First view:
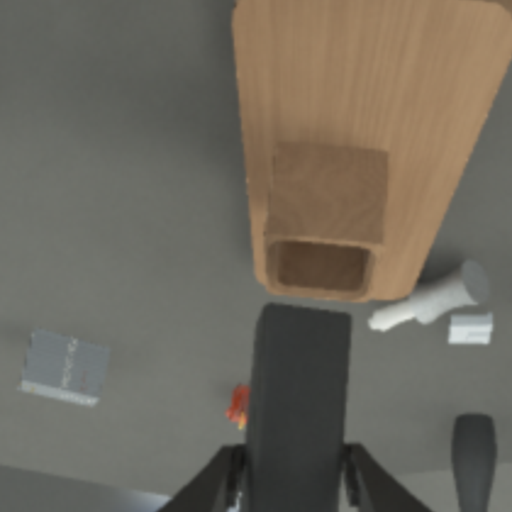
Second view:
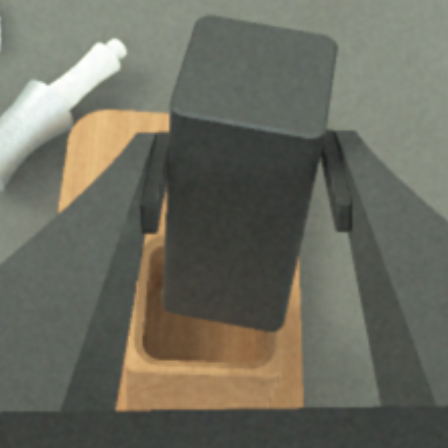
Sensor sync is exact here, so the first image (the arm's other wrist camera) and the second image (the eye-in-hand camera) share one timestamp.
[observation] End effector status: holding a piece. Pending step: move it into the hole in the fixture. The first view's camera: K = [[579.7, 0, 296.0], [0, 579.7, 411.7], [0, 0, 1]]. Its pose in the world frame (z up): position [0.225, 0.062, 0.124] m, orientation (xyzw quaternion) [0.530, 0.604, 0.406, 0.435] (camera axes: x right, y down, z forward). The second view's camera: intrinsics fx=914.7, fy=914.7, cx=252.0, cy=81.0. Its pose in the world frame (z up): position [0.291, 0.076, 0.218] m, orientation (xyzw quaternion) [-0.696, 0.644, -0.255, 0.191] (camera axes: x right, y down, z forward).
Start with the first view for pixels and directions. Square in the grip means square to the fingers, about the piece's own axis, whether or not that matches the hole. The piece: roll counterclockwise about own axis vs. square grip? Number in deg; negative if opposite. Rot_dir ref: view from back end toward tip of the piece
-10

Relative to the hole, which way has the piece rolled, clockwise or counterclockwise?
clockwise

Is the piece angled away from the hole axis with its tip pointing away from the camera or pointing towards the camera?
towards

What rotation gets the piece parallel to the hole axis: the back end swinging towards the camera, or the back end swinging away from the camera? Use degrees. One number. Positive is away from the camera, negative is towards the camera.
-9

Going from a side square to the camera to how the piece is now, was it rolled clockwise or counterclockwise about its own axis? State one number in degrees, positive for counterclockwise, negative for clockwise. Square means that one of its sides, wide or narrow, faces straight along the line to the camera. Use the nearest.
-9

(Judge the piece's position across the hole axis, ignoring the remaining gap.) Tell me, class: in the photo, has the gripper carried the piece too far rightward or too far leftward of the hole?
It has carried it too far leftward.

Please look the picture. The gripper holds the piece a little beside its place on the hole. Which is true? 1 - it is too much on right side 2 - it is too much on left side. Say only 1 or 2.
2

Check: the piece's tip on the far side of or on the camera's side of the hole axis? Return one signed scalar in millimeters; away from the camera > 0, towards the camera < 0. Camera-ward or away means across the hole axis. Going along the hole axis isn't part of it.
-0.9

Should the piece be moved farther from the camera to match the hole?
Yes
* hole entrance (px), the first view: [320, 272]
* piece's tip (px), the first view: [302, 319]
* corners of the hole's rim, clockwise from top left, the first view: [274, 242], [371, 251], [359, 298], [276, 290]
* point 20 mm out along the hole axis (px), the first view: [314, 337]
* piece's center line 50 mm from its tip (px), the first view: [286, 506]
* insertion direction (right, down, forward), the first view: [0.10, -0.95, 0.29]
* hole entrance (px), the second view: [206, 299]
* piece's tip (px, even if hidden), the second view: [231, 272]
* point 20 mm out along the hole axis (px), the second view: [214, 256]
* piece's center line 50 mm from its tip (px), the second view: [255, 88]
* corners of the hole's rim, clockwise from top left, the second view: [150, 240], [266, 246], [267, 361], [141, 356]
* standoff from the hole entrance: 15.6 mm
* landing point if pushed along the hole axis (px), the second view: [224, 304]
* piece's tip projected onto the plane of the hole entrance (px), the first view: [307, 269]
